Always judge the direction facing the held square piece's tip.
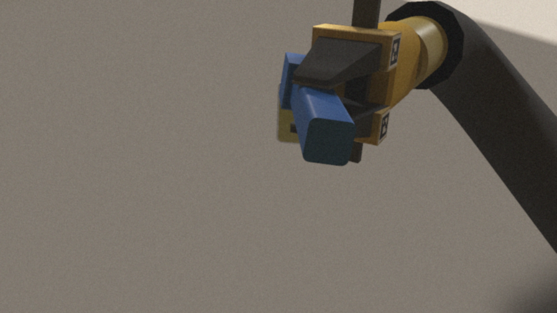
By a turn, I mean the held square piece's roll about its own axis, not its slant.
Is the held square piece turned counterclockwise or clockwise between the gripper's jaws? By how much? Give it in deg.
clockwise, 7.0 degrees
